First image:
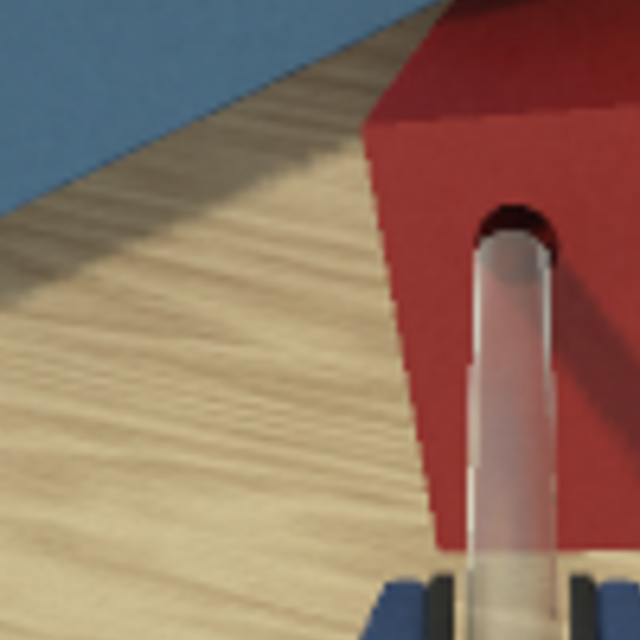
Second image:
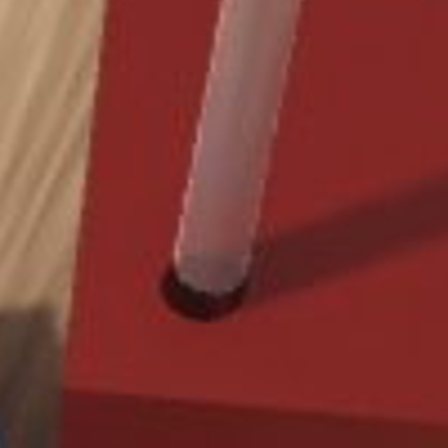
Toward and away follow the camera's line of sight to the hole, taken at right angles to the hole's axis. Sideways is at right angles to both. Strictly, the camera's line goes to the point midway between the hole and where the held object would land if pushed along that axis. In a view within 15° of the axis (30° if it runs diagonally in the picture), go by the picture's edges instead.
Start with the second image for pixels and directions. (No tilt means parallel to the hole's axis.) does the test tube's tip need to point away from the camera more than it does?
yes

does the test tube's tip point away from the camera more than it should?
no

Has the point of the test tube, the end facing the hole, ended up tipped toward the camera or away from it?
Toward the camera

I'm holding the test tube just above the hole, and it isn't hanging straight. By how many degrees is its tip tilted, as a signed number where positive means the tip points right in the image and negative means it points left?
-5°
